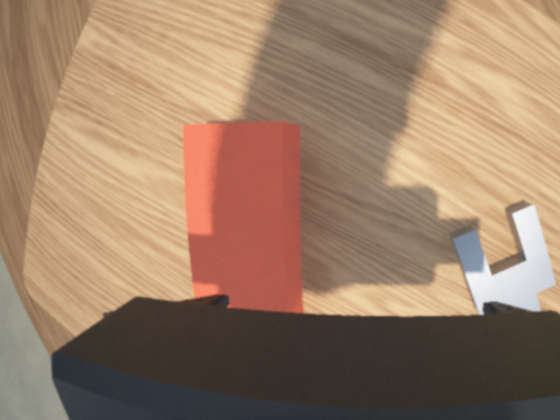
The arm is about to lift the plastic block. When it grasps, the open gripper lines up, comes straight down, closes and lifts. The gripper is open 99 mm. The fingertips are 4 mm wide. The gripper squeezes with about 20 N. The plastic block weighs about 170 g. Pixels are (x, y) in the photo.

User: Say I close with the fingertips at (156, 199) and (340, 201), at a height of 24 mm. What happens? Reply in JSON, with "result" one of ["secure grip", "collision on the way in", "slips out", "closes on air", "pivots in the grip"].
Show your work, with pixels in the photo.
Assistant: Way in: clear.
The fingers overlap it by 11 mm from their tips.
Width at the pads: 49 mm
Once gripped, the pads press on it head-on.
Weight: about 170 g
Center of mass: (246, 233), 18 mm horizontally from the middle of where it's gripped
The pads can hold that.
Answer: {"result": "secure grip"}
